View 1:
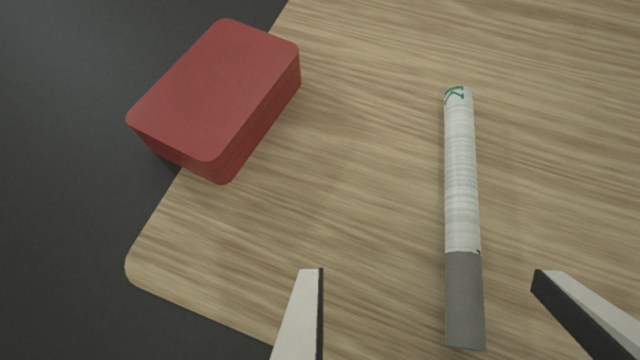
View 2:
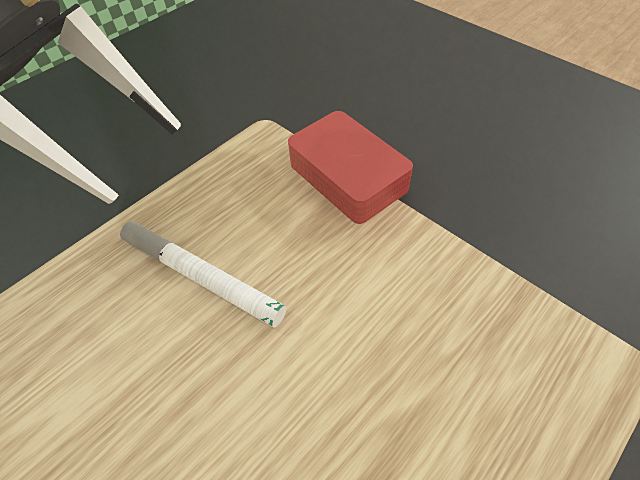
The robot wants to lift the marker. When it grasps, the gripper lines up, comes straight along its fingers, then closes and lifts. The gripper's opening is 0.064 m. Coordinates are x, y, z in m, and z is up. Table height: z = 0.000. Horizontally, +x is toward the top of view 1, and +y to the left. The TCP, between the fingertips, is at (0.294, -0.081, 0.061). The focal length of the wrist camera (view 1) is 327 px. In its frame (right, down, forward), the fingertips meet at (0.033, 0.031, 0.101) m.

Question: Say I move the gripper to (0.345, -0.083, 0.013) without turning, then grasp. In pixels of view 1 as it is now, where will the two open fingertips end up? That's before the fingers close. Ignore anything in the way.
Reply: (326, 193) and (452, 194)

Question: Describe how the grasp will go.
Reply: A finger hits the marker on the way in.

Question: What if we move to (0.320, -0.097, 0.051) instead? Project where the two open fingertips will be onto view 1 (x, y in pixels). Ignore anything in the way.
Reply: (366, 211) and (540, 211)

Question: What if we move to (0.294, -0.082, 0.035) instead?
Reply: (325, 289) and (494, 291)

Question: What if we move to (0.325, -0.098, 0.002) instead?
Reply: (355, 237) and (481, 238)
